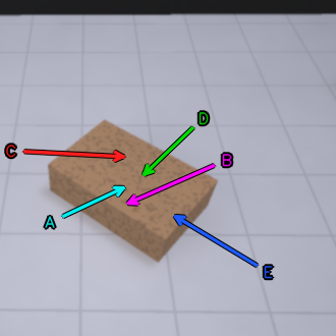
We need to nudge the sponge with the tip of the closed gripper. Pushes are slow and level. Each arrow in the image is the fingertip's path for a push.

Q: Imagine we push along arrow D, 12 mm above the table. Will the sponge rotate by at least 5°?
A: No.
